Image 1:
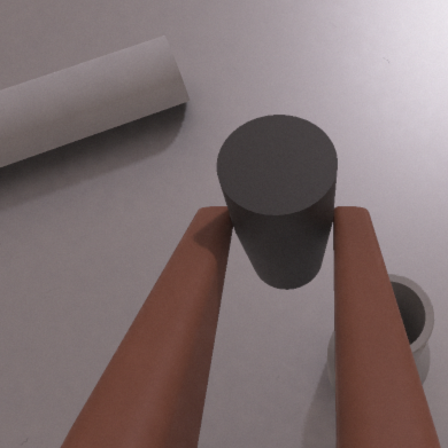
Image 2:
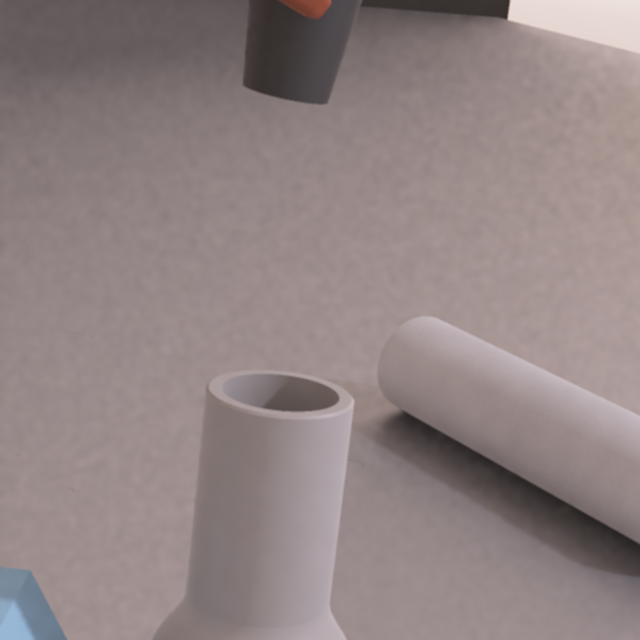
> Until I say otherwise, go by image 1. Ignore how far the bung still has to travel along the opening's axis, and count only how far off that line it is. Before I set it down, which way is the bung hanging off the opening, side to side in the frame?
Left
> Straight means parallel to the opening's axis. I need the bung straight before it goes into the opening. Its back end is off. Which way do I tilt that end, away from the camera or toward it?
Toward the camera.
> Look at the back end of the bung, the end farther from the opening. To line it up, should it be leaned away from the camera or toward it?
Toward it
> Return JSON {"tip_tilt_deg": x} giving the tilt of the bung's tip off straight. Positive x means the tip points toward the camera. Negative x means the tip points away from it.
{"tip_tilt_deg": 5}
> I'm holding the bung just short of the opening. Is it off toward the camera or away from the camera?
It's off toward the camera.
